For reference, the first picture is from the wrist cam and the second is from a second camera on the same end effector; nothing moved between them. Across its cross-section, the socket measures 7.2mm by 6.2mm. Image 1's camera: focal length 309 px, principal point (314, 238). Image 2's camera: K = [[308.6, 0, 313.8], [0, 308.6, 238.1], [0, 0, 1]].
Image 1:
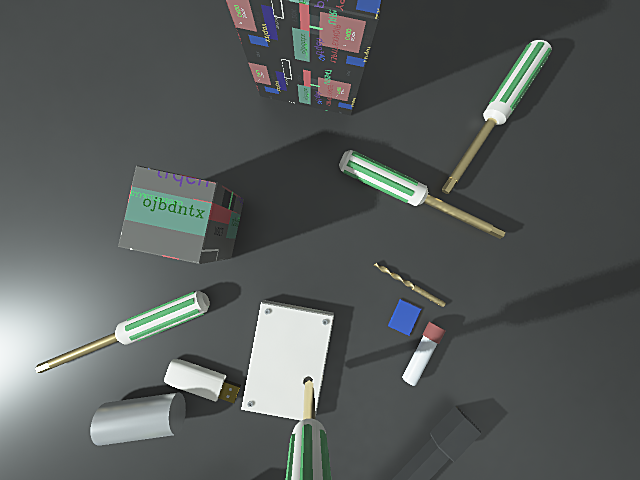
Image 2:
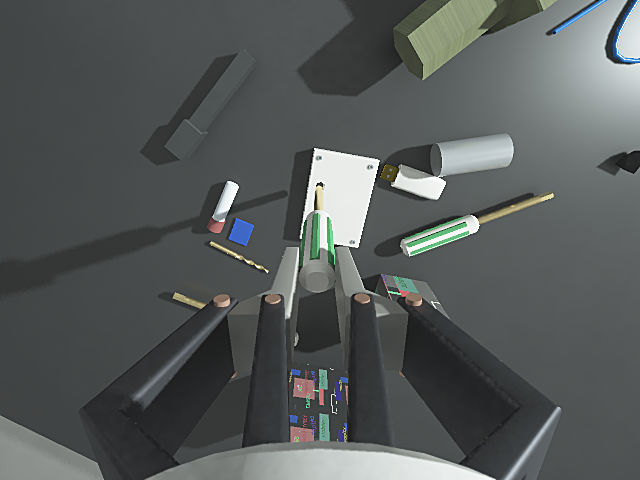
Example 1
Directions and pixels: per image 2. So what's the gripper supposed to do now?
Tilt the held screwdriver's back end 5° toward the top of the picture, pivoting on its tip. Roll it 10° clockwise, as seen from its back end. Shift the held screwdriver 0.7 mm to the right and 0.6 mm toward the top of the picture. Then guide it straight in.

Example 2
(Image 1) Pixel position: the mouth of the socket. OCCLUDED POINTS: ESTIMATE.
(308, 381)

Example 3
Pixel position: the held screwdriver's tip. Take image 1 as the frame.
(309, 385)

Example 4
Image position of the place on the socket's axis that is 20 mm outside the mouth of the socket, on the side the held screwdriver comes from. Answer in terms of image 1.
(307, 395)

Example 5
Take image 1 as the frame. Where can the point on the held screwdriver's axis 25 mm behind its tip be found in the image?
(309, 401)

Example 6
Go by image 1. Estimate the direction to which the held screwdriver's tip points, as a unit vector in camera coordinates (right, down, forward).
[-0.02, 0.10, 0.99]

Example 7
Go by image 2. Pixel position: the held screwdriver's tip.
(319, 189)

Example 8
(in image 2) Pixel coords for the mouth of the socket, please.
(319, 186)

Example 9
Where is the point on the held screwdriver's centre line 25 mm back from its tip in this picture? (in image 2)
(318, 200)

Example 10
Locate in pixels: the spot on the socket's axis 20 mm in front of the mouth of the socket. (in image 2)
(320, 192)

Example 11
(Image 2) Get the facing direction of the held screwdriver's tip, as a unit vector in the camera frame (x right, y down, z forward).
[0.02, -0.45, 0.89]

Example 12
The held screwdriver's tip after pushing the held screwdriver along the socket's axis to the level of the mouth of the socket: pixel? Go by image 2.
(318, 187)

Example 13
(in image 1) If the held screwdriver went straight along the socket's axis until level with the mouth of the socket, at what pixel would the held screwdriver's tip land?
(309, 380)
